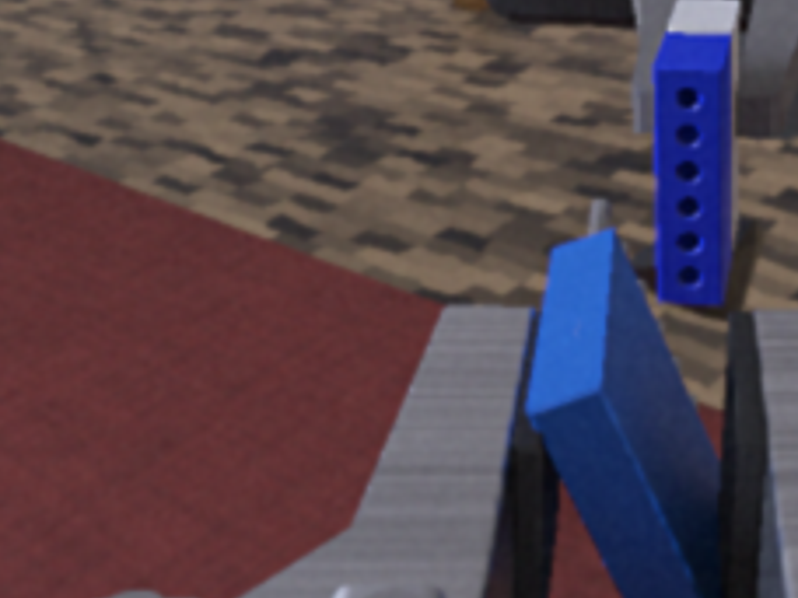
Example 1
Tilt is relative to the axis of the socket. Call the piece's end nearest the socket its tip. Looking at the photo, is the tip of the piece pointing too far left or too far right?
It's pointing too far left.
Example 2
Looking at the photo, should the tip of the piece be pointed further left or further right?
It should be pointed further right.
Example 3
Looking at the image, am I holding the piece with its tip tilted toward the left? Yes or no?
Yes
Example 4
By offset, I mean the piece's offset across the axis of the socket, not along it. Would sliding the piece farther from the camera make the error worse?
No
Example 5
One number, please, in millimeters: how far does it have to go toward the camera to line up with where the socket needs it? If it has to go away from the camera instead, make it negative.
-1.5 mm
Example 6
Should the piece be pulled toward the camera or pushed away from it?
pushed
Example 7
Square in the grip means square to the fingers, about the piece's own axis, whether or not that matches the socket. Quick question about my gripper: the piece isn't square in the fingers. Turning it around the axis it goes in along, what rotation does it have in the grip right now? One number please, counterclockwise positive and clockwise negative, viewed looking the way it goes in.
23°
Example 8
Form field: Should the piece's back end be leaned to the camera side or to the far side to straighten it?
The back end should be leaned 2° to the far side.
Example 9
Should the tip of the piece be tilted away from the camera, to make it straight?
No
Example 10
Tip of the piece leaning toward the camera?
No
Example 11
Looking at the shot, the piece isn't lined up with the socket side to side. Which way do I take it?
Right
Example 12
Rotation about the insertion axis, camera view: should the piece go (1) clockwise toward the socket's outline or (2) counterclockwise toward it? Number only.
1
